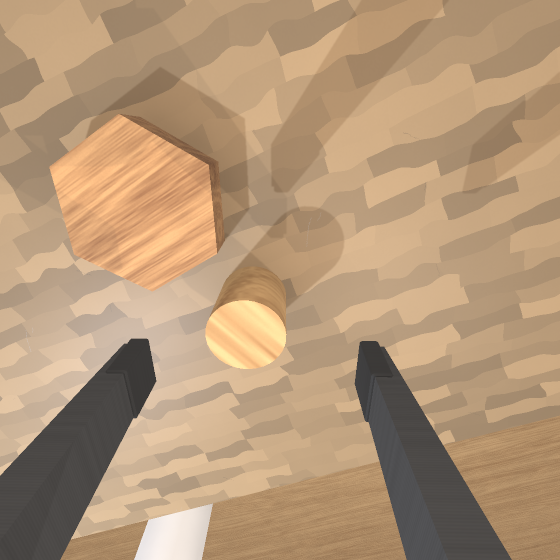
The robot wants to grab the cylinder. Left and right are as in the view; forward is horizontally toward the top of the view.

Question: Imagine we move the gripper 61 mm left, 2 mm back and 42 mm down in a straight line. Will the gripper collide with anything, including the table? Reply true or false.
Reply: true
